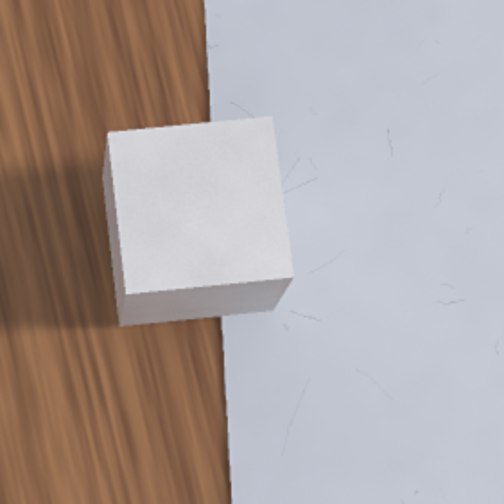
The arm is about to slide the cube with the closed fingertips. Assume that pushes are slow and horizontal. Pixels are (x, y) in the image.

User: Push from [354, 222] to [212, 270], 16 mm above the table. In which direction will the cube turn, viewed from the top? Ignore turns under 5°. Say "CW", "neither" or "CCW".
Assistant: CW
